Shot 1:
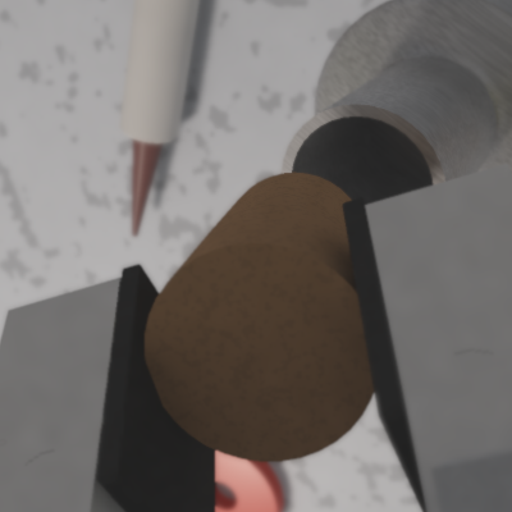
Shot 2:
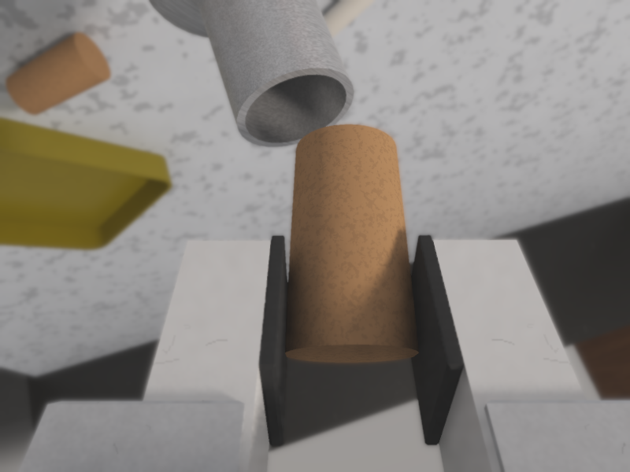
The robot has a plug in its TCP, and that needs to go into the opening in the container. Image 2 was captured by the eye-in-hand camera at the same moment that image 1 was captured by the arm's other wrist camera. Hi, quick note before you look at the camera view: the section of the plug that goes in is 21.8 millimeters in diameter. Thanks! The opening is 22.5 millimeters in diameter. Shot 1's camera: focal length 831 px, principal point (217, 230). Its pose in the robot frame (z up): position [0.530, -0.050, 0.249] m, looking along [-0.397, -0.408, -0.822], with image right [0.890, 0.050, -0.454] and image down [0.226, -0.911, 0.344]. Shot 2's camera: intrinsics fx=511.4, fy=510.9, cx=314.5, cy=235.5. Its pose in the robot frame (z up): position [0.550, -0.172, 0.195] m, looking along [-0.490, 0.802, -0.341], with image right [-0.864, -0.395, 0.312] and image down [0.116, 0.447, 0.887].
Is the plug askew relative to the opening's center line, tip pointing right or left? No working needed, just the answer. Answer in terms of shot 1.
Left
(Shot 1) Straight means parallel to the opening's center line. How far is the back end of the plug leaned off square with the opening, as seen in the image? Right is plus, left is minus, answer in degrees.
17°
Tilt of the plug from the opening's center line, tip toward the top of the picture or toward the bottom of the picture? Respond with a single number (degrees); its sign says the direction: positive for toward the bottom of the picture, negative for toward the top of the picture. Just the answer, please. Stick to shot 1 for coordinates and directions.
7
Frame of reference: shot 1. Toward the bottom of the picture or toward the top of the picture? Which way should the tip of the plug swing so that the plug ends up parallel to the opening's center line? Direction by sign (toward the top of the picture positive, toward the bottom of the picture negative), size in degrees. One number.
7
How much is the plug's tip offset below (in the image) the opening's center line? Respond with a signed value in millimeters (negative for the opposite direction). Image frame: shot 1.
4.4
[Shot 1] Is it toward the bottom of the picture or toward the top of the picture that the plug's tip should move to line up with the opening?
Up
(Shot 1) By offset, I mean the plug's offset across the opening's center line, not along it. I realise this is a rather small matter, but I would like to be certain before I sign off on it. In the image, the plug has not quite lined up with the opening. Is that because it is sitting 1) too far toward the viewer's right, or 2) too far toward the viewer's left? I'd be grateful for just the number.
2
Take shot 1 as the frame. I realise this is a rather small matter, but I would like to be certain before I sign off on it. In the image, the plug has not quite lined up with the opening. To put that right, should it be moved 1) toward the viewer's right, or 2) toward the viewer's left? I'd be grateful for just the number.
1
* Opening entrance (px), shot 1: (359, 188)
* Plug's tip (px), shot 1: (294, 241)
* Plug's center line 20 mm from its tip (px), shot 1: (280, 288)
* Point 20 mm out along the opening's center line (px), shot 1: (312, 234)
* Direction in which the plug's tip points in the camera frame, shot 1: [0.17, -0.27, 0.95]
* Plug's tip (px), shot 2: (345, 152)
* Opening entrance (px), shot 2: (296, 111)
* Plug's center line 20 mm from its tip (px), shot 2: (348, 245)
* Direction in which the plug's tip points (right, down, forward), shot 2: [0.00, -0.94, 0.35]
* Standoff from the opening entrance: 13.8 mm
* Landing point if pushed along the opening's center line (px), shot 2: (323, 97)
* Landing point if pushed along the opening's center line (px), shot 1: (328, 210)
